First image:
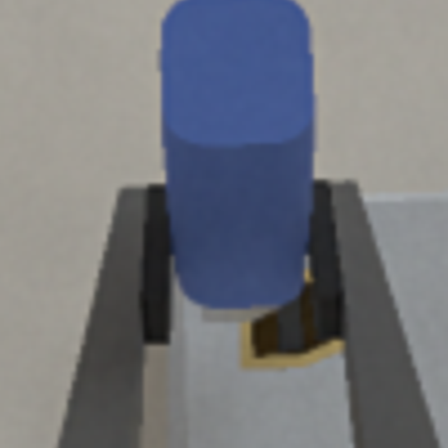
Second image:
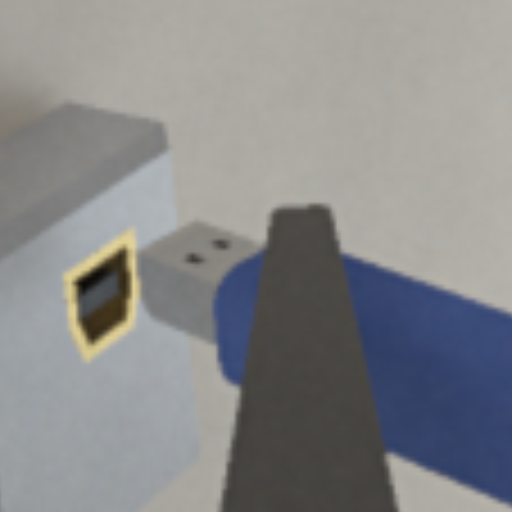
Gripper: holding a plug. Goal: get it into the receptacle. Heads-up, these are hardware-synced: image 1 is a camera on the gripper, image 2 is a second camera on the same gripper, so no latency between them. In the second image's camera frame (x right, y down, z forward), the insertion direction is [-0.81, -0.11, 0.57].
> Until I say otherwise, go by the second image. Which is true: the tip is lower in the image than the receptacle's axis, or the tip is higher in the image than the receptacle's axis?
Higher
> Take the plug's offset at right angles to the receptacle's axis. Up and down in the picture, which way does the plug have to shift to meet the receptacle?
Down
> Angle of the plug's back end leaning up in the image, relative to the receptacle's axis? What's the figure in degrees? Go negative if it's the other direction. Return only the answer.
-5
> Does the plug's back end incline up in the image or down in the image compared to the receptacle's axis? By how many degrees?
Down, 5°
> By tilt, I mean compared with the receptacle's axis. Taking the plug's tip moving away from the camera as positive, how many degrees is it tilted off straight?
8°
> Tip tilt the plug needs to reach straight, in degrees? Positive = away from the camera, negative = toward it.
-8°
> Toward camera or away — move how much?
3 mm away from the camera.
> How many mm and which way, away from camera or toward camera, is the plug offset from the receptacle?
3 mm toward the camera.
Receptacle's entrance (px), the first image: [289, 316]
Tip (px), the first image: [240, 280]
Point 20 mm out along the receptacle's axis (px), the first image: [290, 219]
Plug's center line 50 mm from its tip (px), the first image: [237, 83]
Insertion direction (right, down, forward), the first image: [0.05, 0.63, 0.77]
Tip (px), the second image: [167, 270]
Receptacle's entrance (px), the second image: [104, 297]
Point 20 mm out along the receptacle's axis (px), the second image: [278, 345]
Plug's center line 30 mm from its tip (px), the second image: [418, 370]
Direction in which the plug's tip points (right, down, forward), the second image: [-0.71, -0.15, 0.69]
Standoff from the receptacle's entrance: 8 mm
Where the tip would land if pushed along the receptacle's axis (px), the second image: [99, 252]
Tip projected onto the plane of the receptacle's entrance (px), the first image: [241, 317]
